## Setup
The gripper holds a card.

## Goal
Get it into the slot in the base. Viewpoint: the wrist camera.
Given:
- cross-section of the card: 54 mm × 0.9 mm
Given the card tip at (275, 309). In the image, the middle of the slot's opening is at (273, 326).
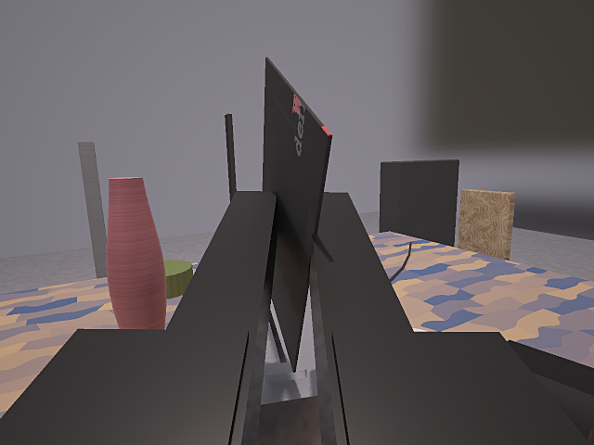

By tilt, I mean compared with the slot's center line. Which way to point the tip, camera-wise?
Toward the camera.

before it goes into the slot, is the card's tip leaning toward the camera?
no

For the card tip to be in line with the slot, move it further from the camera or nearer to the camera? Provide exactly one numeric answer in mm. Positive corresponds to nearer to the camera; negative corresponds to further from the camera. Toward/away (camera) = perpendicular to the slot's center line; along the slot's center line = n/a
-11.5

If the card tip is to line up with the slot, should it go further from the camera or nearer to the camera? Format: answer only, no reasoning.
further

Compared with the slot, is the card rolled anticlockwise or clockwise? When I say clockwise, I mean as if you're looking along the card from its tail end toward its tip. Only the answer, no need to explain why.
anticlockwise

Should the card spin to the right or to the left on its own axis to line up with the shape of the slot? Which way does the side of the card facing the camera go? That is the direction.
left

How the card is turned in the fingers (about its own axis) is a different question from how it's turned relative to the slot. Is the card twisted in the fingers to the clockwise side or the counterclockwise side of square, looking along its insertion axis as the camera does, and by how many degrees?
the counterclockwise side, 16 degrees

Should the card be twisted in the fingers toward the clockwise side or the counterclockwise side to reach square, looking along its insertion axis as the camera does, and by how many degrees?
the clockwise side, 16 degrees

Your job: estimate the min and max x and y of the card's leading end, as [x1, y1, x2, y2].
[261, 263, 294, 369]

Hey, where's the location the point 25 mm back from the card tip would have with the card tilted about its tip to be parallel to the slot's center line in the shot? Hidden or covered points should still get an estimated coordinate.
(273, 247)

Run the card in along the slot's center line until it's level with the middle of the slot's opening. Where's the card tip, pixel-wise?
(276, 340)

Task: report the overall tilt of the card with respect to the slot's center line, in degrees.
28
